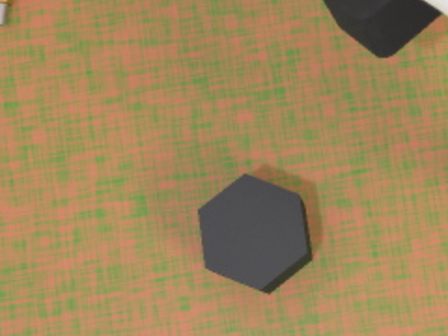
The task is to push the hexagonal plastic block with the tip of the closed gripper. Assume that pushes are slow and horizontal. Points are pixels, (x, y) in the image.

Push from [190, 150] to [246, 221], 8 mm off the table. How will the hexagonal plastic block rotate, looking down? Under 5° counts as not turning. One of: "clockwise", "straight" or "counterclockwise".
straight

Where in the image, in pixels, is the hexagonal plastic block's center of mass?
[257, 235]
